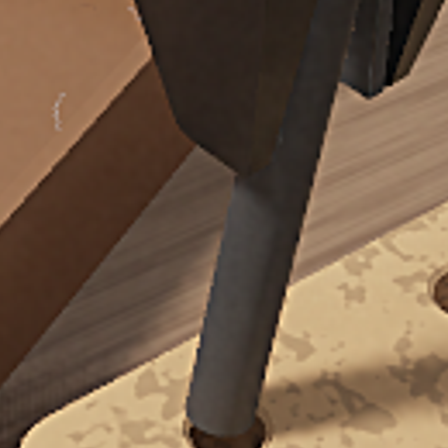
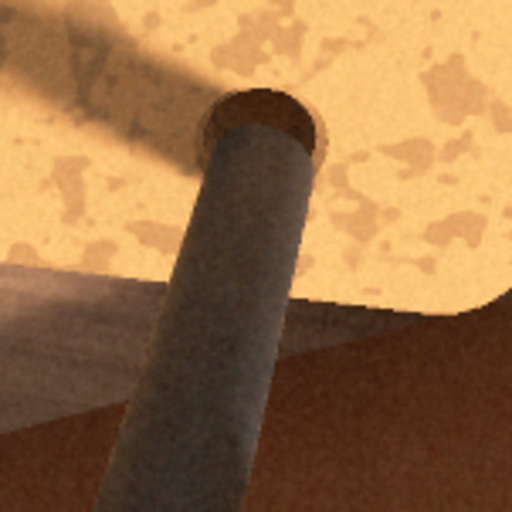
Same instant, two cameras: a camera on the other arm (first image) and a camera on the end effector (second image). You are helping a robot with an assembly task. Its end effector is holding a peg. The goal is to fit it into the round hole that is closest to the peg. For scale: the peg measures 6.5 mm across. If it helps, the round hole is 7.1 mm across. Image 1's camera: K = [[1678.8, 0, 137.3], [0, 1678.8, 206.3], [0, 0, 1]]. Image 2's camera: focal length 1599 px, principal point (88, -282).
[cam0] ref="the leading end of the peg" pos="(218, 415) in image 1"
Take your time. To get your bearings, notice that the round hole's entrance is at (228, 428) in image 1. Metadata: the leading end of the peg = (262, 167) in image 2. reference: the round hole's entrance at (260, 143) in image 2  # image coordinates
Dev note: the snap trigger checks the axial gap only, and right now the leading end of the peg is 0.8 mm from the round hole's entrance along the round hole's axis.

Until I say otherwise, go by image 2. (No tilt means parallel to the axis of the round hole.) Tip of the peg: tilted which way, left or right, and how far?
14° to the right

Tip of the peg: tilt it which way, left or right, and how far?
14° to the left

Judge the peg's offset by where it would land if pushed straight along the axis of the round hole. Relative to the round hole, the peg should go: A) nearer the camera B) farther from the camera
A

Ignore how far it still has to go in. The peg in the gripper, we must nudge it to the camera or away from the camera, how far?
To the camera, 1 mm.

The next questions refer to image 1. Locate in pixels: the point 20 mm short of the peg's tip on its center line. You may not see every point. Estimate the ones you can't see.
(260, 238)

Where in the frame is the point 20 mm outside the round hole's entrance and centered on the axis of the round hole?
(233, 276)

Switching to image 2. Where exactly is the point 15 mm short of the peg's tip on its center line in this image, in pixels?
(220, 322)

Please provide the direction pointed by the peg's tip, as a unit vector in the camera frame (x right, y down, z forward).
[0.25, -0.29, 0.92]

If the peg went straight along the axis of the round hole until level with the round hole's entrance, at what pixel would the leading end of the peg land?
(261, 160)

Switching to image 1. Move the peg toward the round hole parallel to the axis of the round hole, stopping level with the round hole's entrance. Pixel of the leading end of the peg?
(218, 421)

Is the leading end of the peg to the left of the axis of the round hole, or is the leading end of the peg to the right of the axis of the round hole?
left

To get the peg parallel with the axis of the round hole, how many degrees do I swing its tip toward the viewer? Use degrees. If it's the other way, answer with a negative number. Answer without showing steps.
-11

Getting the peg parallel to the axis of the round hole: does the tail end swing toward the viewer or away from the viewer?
toward
